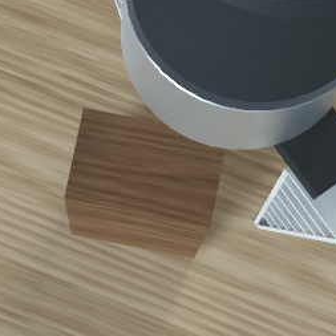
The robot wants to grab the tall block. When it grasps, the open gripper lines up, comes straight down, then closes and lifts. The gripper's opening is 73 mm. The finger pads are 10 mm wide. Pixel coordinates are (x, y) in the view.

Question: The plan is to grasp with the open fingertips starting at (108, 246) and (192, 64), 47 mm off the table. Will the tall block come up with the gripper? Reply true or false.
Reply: true
